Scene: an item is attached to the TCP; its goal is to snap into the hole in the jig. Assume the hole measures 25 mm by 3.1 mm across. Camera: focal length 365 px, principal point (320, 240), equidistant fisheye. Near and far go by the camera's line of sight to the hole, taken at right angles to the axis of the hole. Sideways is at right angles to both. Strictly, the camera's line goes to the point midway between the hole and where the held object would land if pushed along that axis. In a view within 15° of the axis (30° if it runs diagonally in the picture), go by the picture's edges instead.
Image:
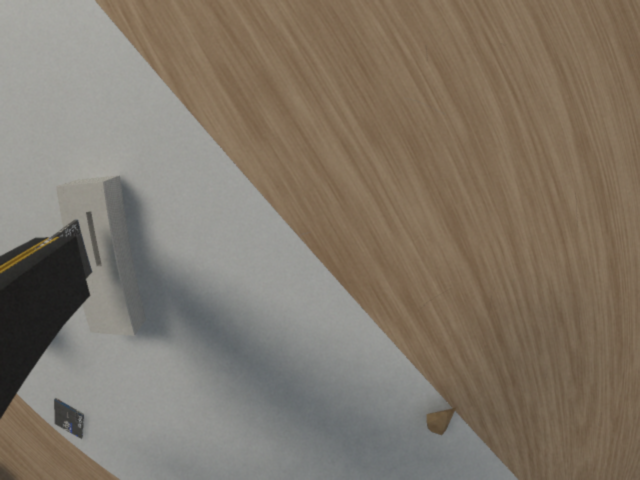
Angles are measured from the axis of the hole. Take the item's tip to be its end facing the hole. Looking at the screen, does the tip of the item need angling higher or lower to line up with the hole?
Lower
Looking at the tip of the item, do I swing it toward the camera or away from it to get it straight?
Away
